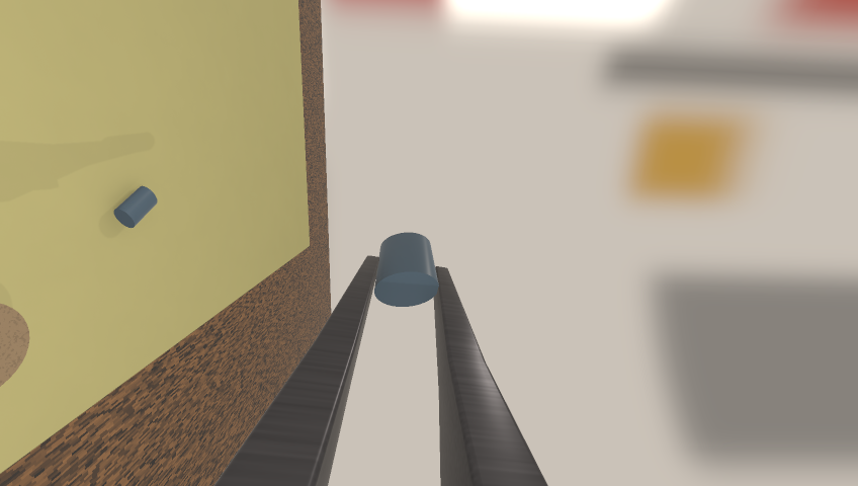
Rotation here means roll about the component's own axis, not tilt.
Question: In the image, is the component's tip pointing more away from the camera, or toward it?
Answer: Away
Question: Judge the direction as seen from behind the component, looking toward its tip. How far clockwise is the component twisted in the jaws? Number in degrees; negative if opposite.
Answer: -15
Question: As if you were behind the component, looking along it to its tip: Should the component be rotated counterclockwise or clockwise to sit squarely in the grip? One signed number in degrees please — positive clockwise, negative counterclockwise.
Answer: 15
